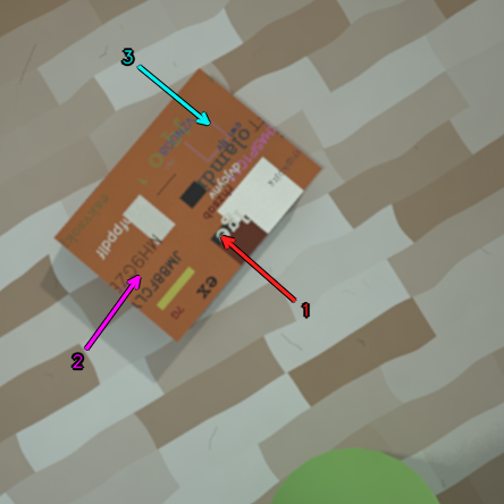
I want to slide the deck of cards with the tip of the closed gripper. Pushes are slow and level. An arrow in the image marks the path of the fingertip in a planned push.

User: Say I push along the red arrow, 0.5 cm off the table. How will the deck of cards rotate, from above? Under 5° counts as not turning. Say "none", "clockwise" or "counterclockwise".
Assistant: none
